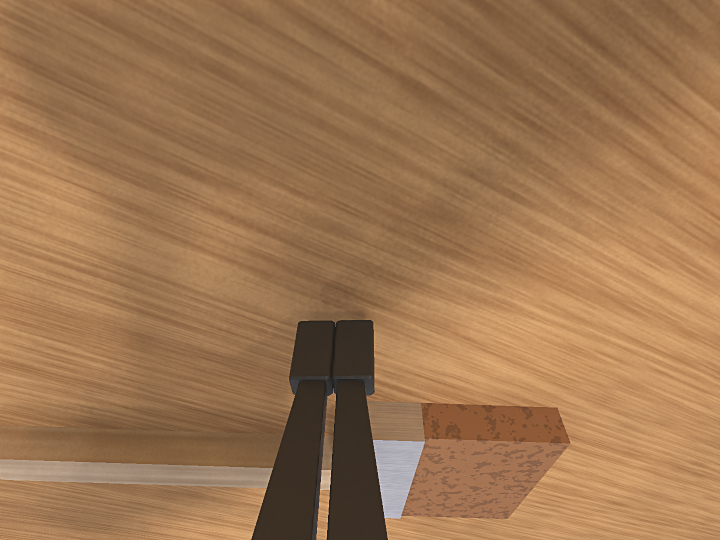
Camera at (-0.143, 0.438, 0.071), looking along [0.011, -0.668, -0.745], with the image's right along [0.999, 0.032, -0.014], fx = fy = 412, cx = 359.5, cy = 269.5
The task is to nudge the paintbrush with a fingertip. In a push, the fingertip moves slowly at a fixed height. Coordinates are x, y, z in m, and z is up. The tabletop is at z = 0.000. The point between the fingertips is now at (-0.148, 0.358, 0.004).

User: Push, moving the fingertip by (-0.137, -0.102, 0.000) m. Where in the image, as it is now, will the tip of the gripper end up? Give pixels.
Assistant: (6, 478)

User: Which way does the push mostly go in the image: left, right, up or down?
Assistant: left

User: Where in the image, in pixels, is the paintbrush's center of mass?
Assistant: (341, 464)

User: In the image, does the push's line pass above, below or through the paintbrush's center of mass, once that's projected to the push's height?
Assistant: Above it

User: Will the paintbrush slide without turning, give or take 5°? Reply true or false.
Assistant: false

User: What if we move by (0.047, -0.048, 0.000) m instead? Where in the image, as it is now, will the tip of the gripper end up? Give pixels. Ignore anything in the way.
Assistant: (480, 427)

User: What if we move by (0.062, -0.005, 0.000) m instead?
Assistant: (574, 349)

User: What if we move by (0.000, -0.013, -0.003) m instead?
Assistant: (338, 350)
